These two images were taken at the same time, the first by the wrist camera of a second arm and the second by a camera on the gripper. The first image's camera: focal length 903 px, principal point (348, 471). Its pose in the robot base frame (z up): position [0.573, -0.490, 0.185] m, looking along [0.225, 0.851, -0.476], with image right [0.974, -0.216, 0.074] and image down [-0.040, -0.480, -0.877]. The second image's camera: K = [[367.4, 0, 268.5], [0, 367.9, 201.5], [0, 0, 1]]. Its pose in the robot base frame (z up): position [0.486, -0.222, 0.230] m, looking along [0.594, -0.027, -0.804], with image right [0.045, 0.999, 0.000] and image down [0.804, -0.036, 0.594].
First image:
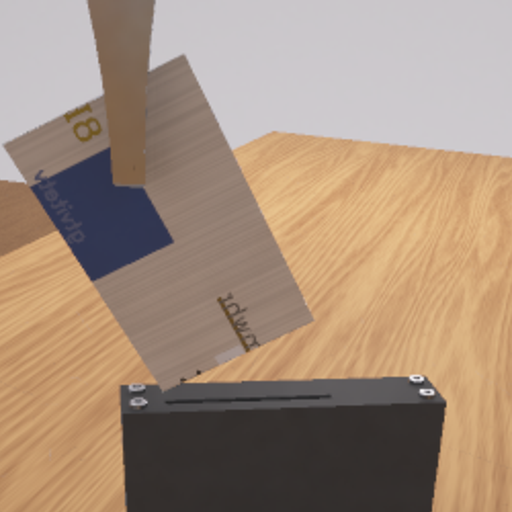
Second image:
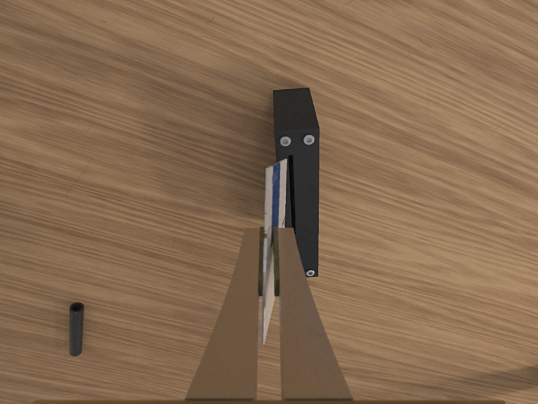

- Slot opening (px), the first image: (250, 399)
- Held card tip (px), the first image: (238, 356)
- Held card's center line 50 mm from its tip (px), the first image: (160, 219)
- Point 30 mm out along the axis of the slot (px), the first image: (252, 313)
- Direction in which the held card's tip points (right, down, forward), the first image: [0.37, 0.71, 0.60]
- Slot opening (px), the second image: (292, 198)
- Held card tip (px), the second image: (284, 210)
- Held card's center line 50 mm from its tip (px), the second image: (275, 232)
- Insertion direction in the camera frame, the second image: [0.00, -0.59, 0.80]
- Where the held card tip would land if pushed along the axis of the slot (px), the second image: (283, 191)
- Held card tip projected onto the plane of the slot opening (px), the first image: (237, 405)

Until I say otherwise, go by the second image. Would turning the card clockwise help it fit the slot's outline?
No.

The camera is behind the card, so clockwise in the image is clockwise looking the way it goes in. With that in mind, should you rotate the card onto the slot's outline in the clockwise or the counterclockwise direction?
Rotate it in the counterclockwise direction.

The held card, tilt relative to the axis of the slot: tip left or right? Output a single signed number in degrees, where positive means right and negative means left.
4

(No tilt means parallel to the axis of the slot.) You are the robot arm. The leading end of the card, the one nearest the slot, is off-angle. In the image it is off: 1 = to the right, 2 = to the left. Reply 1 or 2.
1

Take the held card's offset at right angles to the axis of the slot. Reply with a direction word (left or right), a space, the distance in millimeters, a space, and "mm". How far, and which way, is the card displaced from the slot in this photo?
left 4.9 mm

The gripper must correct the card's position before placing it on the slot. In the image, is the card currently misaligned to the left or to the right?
To the left

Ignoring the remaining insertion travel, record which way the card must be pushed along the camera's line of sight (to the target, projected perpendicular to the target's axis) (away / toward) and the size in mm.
Away, 5.1 mm

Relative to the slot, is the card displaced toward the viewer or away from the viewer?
Toward the viewer

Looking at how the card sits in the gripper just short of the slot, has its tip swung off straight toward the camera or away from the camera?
Its tip has swung 28° away from the camera.

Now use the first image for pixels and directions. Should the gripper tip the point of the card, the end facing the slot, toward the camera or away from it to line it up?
Toward the camera

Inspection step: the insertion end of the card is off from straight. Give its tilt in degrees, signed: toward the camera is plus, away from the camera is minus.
-9°
